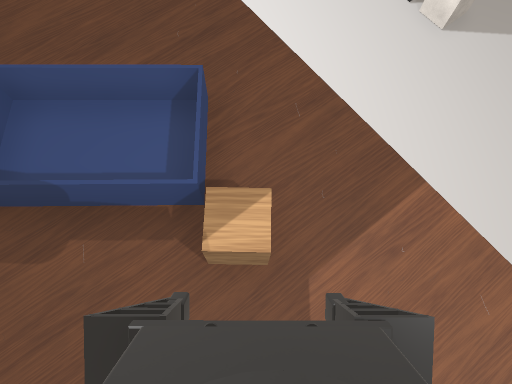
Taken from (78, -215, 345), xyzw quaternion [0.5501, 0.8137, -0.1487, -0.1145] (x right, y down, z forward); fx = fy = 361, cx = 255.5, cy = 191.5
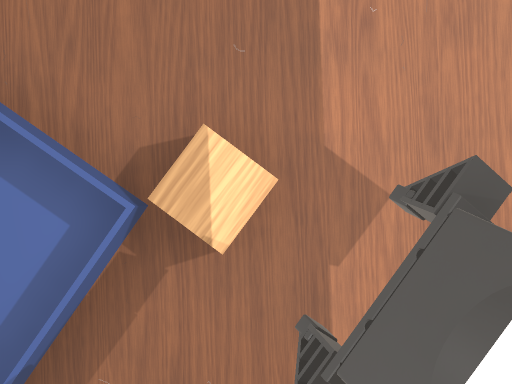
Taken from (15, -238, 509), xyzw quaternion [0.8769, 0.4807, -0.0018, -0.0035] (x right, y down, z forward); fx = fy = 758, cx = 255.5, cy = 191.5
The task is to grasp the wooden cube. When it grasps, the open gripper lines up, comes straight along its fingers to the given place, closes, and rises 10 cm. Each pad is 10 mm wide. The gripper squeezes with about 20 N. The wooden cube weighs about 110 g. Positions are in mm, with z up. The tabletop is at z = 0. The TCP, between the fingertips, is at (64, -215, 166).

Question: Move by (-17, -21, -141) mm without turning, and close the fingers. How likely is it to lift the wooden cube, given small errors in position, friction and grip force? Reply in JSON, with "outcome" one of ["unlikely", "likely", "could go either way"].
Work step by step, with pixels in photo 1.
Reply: Open fingertips: (200, 289) and (274, 290)
Their height above the table: 25 mm
Way in: clear.
Between the pads: nothing. They close 23 mm to the side of it.
Answer: {"outcome": "unlikely"}
